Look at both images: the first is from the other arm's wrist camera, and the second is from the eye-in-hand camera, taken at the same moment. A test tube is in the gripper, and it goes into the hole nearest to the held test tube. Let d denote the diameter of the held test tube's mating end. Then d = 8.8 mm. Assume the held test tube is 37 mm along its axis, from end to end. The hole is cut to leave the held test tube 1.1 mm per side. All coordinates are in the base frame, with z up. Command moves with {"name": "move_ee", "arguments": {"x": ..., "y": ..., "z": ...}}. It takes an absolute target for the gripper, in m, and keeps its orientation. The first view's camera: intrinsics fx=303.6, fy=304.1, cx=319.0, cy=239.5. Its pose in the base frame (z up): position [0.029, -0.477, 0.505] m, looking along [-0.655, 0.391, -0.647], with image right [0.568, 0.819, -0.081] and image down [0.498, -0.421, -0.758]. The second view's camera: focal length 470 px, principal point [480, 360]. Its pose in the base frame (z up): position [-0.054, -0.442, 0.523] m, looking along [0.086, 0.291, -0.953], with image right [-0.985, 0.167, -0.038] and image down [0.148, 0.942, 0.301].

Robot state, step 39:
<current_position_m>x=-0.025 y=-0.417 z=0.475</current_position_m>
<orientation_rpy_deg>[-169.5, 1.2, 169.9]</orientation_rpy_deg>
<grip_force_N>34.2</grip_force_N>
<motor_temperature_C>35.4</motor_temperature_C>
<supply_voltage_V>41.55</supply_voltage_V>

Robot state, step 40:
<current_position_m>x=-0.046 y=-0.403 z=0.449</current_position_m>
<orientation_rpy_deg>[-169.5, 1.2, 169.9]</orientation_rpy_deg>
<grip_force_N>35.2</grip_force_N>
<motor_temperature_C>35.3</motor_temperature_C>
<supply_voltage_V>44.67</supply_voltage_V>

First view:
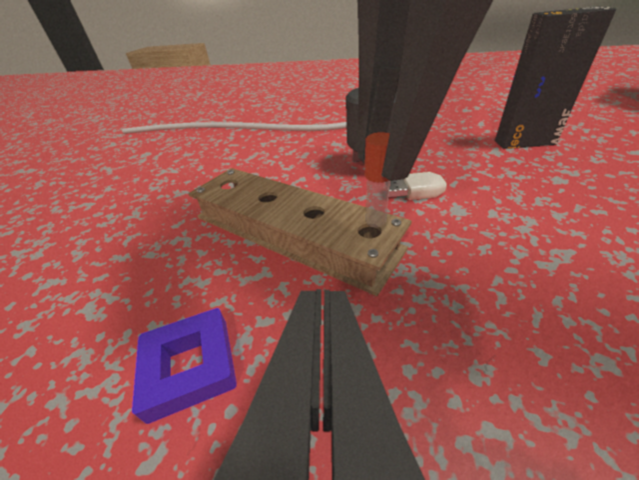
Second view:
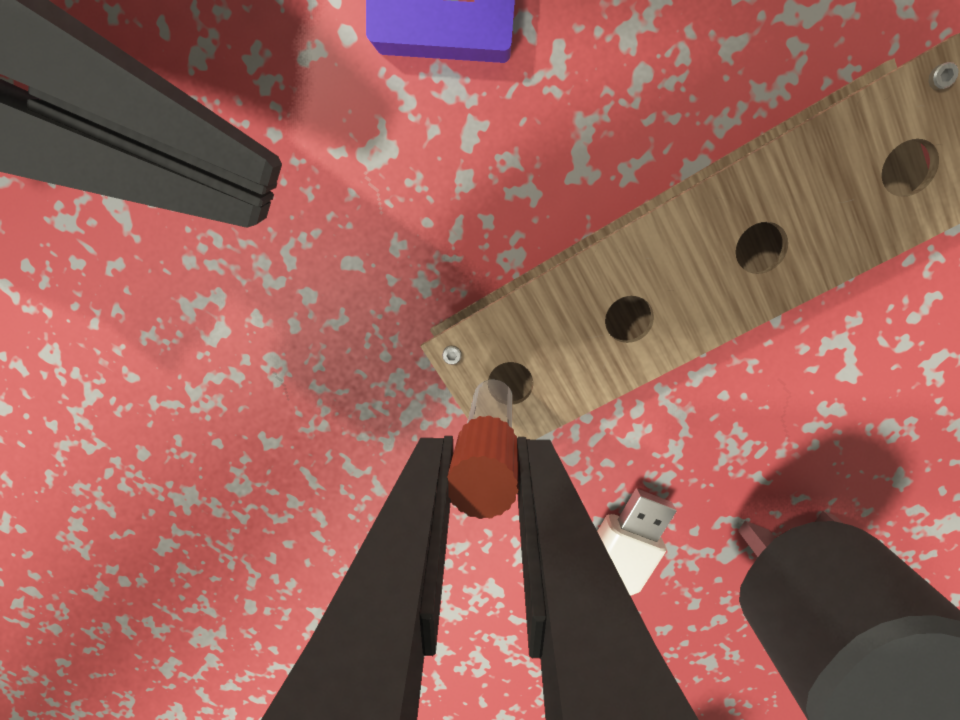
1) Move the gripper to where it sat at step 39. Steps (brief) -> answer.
Now at x=-0.046 y=-0.403 z=0.449
Move by x=0.021 y=-0.014 z=0.026
x: -0.046 + 0.021 = -0.025
y: -0.403 - 0.014 = -0.417
z: 0.449 + 0.026 = 0.475
Final answer: {"name": "move_ee", "arguments": {"x": -0.025, "y": -0.417, "z": 0.475}}

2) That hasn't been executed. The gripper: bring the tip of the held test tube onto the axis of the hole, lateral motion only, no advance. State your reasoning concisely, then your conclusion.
Now at x=-0.046 y=-0.403 z=0.449
Move by x=-0.004 y=0.001 z=0.000
x: -0.046 - 0.004 = -0.050
y: -0.403 + 0.001 = -0.402
z: 0.449 + 0.000 = 0.449
Final answer: {"name": "move_ee", "arguments": {"x": -0.050, "y": -0.402, "z": 0.449}}
